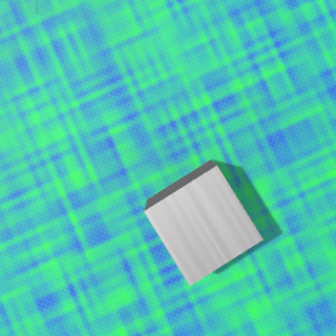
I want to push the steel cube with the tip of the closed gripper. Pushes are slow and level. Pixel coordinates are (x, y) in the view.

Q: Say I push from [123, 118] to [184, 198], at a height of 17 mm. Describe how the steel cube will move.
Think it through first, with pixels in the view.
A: In the view, it goes mostly down.
The center of mass is at [201, 218].
The push's line passes through the center of mass.
Pushing down, through the center of mass, slides it with almost no turn.
Answer: It slides along with almost no turn.
